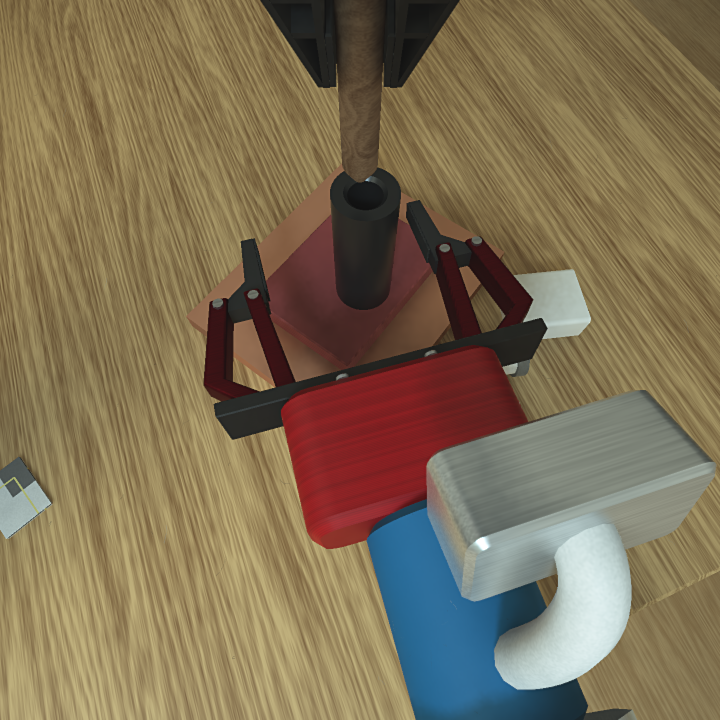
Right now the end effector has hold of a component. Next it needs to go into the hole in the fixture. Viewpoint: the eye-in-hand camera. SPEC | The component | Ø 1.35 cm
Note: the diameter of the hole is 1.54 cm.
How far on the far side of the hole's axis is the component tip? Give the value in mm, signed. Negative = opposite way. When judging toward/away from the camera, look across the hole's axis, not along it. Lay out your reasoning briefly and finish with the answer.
Leading end at [360, 176], hole at [365, 192]
Gap along the axis ≈ 12.2 mm
Pushed straight in, it lands at [359, 198]
Its miss has a component of 5.7 px nearer to the camera
Scale that way ≈ 1.9 px/mm
Offset = 5.7 / 1.9 = 3.0 mm
=> -3.0
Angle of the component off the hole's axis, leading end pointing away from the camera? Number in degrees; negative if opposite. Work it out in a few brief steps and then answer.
If it were straight, the component would be seen about 44° from end-on
It's seen about 36° from end-on
Its top leans 44 - 36 = 8° nearer to the camera, so its leading end points further from the camera
=> 8
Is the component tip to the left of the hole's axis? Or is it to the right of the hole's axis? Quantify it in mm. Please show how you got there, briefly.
Leading end at [360, 176], hole at [365, 192]
Gap along the axis ≈ 12.2 mm
Pushed straight in, it lands at [359, 198]
Its miss has a component of 5.7 px to the left
Scale that way ≈ 2.43 px/mm
Offset = 5.7 / 2.43 = 2.3 mm
=> Left, 2.3 mm
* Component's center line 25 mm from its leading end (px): [360, 130]
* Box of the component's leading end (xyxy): [353, 170, 366, 182]
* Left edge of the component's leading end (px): [353, 176]
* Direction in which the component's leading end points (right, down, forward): [0.00, 0.28, 0.96]
